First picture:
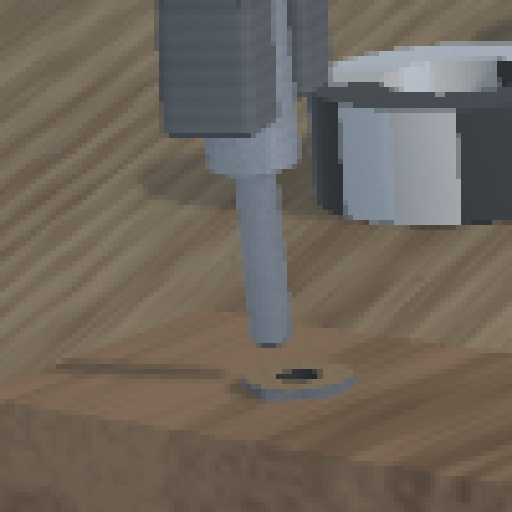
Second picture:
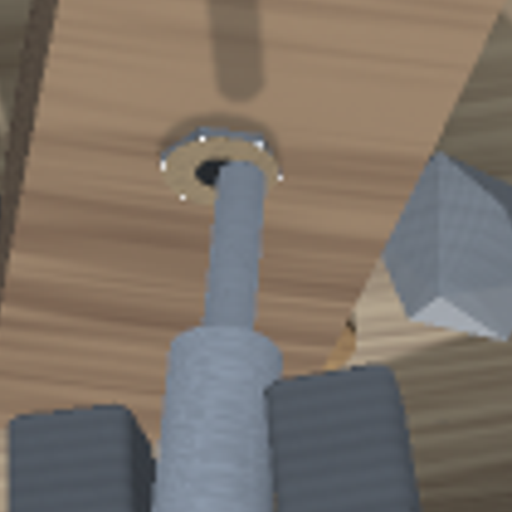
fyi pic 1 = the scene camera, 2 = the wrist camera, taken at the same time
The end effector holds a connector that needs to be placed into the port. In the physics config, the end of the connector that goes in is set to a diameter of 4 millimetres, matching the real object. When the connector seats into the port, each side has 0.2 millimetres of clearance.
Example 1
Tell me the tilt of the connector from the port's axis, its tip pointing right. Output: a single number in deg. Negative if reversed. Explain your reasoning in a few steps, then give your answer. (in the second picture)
Tip at (242,170)
30 mm back along its center line: (213,491)
If it were straight, that would be at (251,490)
The difference has a component of 37.1 px left
At about 13.8 px/mm, that's 37.1 / 13.8 = 2.7 mm
Its back end leans asin(2.7 / 30) = 5° that way, so its tip points right
So: 5
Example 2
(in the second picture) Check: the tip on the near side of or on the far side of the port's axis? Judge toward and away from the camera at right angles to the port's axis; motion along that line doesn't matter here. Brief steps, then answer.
The second picture: tip at (242,170), port at (220,172)
The first picture: tip at (271,342), port at (298,375)
Let g be the gap along the axis, d the offset away from the second picture's camera, and s the offset to the right in the second picture
s ≈ 1.9 mm
In the second picture it looks -0.2 mm out along the axis: 0.8 g + 0.6 d - 0.01 s = -0.2
In the first picture it looks -2.4 mm across the axis (right is positive): 0.89 d + 0.46 s = -2.4
Solving: g = 2.5 mm, d = -3.7 mm
So: Near side
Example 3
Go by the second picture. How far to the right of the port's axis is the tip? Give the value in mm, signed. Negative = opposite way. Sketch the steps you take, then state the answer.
Tip at (242,170), port at (220,172)
Gap along the axis ≈ 2.4 mm
Pushed straight in, it lands at (242,147)
Its miss has a component of 22.3 px right
Scale that way ≈ 11.65 px/mm
Offset = 22.3 / 11.65 = 1.9 mm
So: 1.9
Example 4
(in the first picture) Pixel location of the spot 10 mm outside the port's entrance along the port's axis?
(292,271)
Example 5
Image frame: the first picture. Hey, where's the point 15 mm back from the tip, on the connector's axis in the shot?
(256,191)
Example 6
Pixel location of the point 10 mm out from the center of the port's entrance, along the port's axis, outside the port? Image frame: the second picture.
(221,267)
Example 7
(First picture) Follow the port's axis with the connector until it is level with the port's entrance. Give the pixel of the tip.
(273,367)
